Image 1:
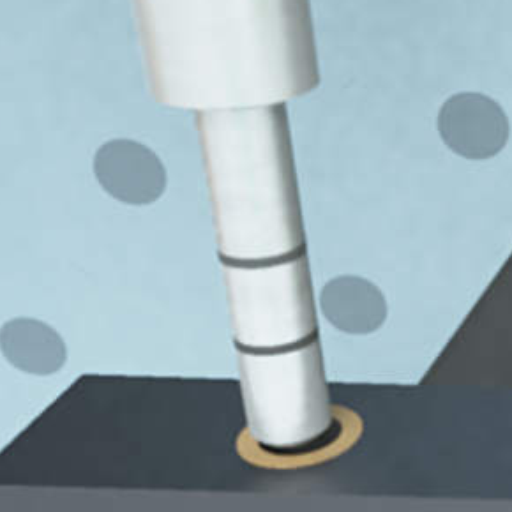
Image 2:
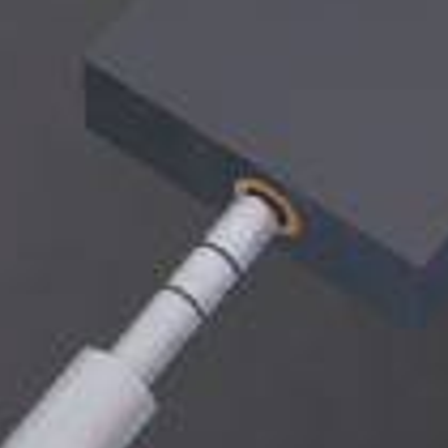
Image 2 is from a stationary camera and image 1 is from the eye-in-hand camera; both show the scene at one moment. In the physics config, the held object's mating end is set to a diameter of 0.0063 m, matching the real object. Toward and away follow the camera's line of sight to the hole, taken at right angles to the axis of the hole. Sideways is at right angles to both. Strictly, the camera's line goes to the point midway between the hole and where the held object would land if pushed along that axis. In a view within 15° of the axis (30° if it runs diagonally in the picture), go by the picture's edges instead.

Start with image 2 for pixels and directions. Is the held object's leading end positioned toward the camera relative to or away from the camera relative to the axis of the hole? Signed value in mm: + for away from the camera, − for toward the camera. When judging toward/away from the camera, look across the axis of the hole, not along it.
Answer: -1.3
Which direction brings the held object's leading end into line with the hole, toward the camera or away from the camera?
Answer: Away
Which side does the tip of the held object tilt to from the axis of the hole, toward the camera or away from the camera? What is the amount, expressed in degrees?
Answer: 0°
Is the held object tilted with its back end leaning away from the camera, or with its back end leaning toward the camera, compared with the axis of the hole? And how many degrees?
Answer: 0°
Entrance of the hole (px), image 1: x=300, y=434
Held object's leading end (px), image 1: x=292, y=432
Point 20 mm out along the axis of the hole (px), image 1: x=265, y=217
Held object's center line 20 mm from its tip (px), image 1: x=256, y=210
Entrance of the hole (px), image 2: x=267, y=207
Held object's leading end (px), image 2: x=262, y=207
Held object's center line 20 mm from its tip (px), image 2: x=166, y=322
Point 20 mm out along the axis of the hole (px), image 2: x=172, y=321
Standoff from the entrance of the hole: 1.1 mm
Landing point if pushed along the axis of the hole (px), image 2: x=267, y=201
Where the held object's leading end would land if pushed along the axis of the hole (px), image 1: x=294, y=443
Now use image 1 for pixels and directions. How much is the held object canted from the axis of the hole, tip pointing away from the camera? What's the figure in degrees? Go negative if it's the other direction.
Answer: 0
